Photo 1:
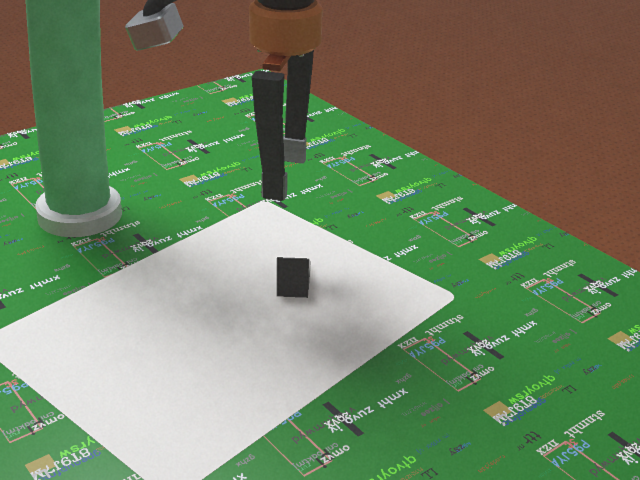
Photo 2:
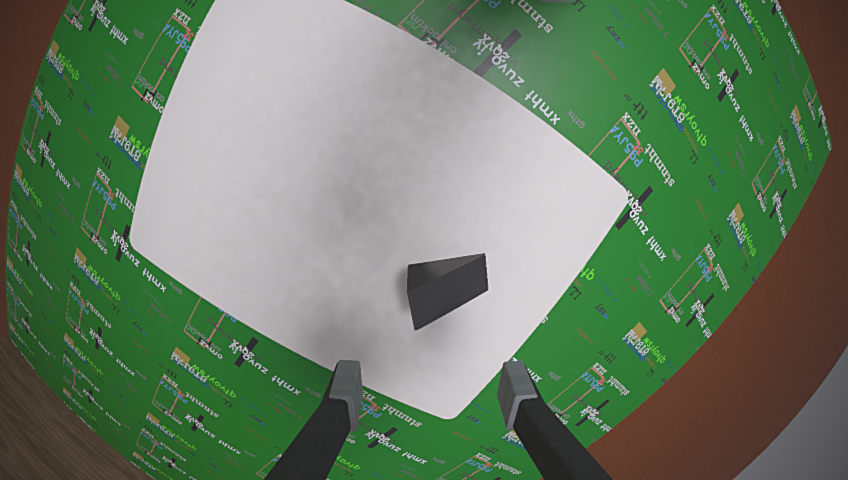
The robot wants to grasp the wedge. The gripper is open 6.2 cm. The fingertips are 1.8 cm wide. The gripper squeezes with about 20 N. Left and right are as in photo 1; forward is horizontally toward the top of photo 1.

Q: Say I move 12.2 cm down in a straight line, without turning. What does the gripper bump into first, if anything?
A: The wedge
